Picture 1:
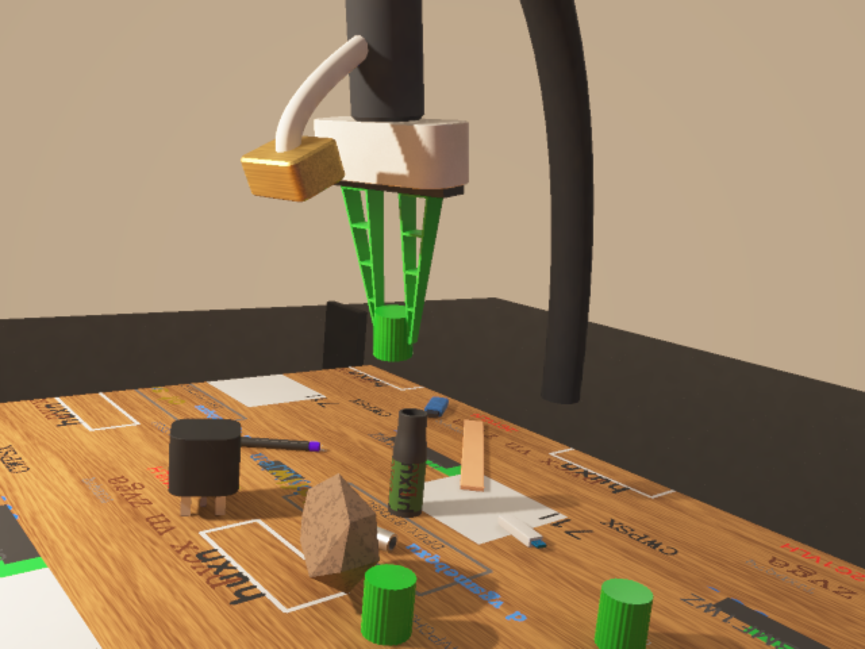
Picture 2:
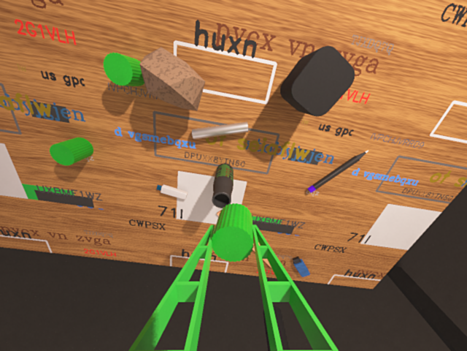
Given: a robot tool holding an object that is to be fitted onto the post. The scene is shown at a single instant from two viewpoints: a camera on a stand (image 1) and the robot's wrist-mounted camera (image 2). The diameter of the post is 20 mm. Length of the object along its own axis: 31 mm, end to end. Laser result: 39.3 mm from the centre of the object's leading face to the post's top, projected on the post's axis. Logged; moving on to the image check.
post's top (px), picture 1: [413, 412]
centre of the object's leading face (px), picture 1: [393, 354]
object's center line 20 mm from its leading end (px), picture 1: [393, 326]
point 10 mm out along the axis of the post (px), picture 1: [414, 398]
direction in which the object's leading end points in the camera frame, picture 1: [-0.04, 0.93, 0.36]
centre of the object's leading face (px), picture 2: [235, 218]
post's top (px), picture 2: [221, 200]
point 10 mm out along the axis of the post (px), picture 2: [221, 206]
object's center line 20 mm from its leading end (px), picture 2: [233, 234]
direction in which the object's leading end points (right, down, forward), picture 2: [0.08, -0.29, 0.95]
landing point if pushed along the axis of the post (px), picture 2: [235, 192]
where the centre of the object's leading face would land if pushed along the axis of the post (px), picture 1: [388, 409]

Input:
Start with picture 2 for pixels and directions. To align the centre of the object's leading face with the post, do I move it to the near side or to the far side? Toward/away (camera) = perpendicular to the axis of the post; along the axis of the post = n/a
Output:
far side

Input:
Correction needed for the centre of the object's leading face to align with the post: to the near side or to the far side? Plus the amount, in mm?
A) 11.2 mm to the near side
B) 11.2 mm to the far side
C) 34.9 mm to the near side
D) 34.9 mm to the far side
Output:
B

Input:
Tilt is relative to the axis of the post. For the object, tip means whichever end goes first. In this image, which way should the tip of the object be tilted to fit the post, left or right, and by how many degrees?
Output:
Left, 5.1 degrees

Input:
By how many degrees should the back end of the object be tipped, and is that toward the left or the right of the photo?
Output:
5.1°, toward the right.

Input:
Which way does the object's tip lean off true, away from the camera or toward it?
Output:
Away

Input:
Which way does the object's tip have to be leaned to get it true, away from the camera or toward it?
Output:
Toward

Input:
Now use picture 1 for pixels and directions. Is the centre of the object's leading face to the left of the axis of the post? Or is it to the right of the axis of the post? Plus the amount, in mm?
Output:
17.2 mm left

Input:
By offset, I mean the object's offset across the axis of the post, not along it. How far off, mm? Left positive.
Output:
17.2 mm
